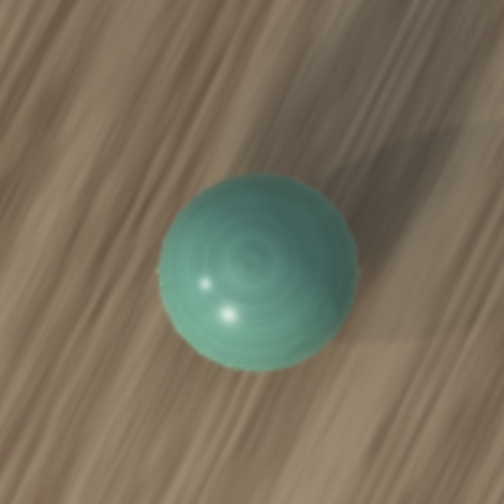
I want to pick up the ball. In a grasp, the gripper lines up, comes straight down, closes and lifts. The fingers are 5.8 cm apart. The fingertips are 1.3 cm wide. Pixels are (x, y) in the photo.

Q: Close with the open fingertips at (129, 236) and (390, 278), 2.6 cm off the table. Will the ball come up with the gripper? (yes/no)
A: yes
